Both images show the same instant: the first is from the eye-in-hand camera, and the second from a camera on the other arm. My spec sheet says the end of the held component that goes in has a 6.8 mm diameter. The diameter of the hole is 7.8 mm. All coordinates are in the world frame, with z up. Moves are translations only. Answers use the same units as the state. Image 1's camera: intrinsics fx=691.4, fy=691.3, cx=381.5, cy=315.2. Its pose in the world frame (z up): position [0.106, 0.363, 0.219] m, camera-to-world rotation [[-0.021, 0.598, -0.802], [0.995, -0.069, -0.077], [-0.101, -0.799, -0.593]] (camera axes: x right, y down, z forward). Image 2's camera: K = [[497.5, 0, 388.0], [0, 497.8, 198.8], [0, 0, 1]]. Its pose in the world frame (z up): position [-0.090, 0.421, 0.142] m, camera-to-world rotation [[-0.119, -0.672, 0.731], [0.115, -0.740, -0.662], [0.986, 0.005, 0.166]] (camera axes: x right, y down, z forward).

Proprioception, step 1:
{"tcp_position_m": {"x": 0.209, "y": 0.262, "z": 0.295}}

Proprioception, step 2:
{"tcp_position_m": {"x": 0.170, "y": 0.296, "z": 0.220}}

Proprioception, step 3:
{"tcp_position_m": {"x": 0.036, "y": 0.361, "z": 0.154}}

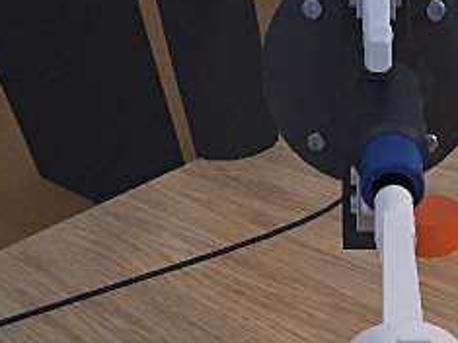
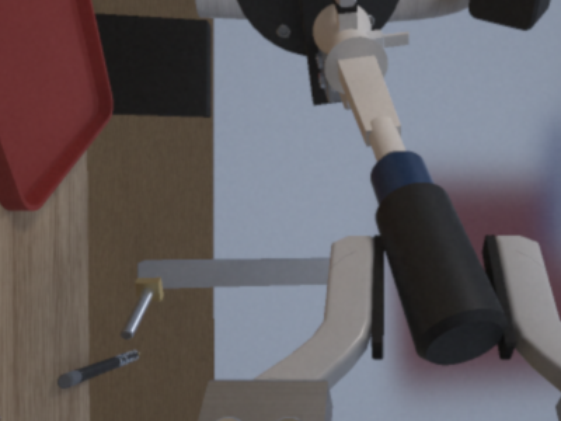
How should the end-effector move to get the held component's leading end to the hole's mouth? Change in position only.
{"x": -0.003, "y": 0.000, "z": 0.000}
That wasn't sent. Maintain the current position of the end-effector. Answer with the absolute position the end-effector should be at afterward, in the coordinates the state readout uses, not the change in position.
{"x": 0.036, "y": 0.361, "z": 0.154}
